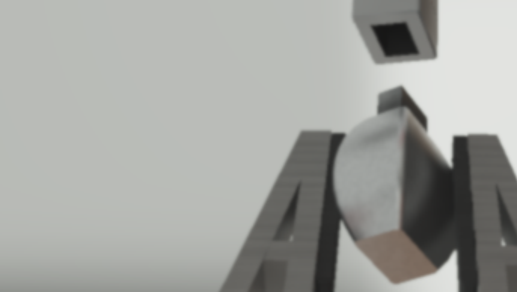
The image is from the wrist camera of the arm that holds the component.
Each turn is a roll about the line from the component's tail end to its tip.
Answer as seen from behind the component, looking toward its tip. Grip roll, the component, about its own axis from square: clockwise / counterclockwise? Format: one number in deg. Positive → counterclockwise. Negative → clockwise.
30
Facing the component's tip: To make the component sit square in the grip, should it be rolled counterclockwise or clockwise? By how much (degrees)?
30° counterclockwise
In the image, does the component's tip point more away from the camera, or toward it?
Away
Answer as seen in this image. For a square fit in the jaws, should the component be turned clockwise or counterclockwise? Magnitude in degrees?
30° clockwise
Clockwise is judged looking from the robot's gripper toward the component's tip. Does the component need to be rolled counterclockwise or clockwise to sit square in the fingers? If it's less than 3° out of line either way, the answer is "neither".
Clockwise
